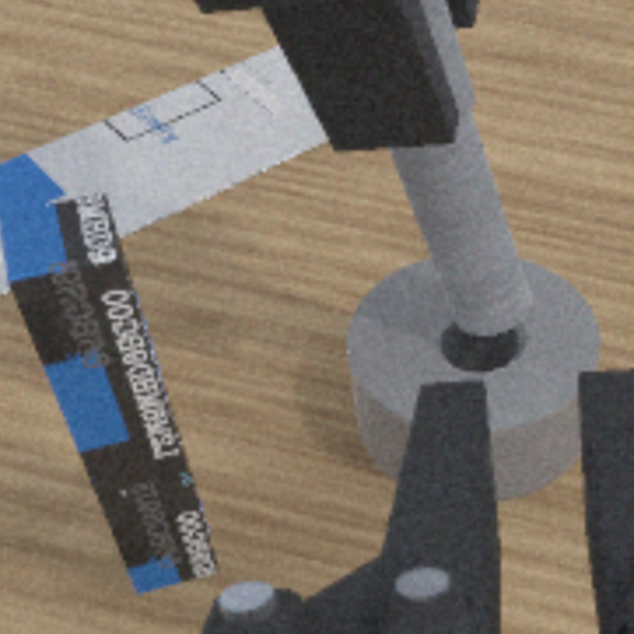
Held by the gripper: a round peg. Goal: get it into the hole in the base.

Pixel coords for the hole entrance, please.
(479, 337)
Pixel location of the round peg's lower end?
(493, 308)
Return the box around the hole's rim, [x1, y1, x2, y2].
[439, 309, 519, 366]
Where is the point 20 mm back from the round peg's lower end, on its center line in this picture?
(468, 238)
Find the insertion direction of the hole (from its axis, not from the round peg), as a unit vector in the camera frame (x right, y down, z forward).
[-0.04, 0.62, 0.78]
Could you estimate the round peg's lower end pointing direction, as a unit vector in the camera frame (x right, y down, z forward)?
[0.22, 0.64, 0.73]
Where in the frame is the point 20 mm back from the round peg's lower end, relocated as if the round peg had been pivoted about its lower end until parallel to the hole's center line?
(492, 240)
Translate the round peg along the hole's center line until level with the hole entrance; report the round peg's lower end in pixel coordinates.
(493, 333)
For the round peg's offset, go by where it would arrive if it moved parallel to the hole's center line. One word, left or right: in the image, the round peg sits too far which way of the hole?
right
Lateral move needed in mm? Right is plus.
-3.3 mm
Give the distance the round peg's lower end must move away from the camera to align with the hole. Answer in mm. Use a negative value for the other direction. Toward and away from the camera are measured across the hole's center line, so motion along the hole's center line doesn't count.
-1.1
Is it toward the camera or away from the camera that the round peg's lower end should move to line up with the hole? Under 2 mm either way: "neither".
neither
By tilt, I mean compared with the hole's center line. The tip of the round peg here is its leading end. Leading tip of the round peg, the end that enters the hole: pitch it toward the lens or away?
Away
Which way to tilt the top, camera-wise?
Toward the camera.
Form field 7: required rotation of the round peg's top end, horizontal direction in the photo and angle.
Right, 15.1°
